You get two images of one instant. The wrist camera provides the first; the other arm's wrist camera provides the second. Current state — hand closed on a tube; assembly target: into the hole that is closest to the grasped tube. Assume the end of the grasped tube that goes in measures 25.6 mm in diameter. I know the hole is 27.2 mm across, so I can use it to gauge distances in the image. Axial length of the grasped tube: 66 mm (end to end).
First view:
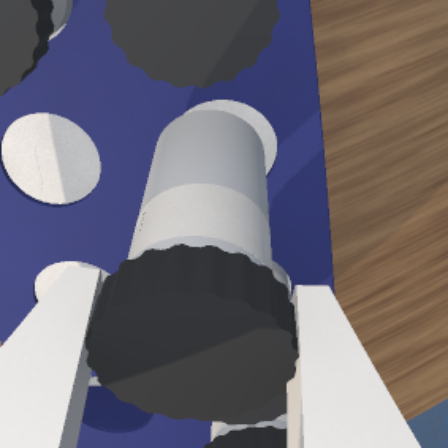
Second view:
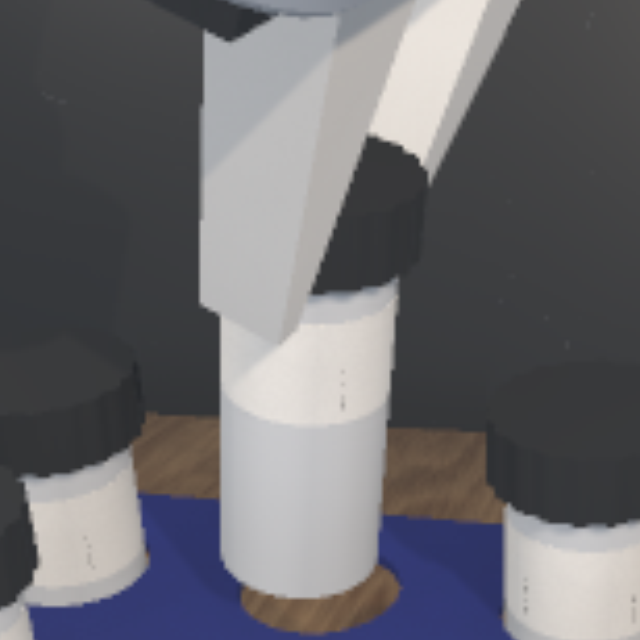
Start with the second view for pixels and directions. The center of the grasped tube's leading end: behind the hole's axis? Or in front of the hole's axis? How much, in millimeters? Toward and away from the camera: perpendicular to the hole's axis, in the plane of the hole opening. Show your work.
The second view: tip at (299,556), hole at (319,586)
The first view: tip at (210,154), hole at (222,150)
Let g be the gap along the axis, d the offset away from the second view's camera, and s the offset to the right in the second view
s ≈ -3.0 mm
In the second view it looks 5.2 mm out along the axis: 0.84 g + 0.55 d = 5.2
In the first view it looks -2.9 mm across the axis (right is positive): 0.9 d + 0.44 s = -2.9
Solving: g = 7.3 mm, d = -1.8 mm
So: 1.8 mm in front
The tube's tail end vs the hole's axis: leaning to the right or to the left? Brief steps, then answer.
Tip at (299,556)
30 mm back along its center line: (305,396)
If it were straight, that would be at (285,390)
The difference has a component of 19.8 px to the right
At about 6.54 px/mm, that's 19.8 / 6.54 = 3.0 mm
Its tail end leans asin(3.0 / 30) = 6° that way, so its tip points to the left
So: Right
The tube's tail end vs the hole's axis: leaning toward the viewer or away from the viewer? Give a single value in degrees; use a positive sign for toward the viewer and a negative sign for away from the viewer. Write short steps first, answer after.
If it were straight, the tube would be seen about 58° from end-on
It's seen about 55° from end-on
Its tail end leans 58 - 55 = 3° toward the viewer, so its tip points away from the viewer
So: 3
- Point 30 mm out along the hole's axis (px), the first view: (220,206)
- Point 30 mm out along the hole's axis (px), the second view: (307,426)
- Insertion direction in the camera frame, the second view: [0.05, 0.80, 0.59]
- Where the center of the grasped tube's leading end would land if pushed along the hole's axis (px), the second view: (302,593)
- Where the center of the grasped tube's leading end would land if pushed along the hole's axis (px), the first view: (210,143)
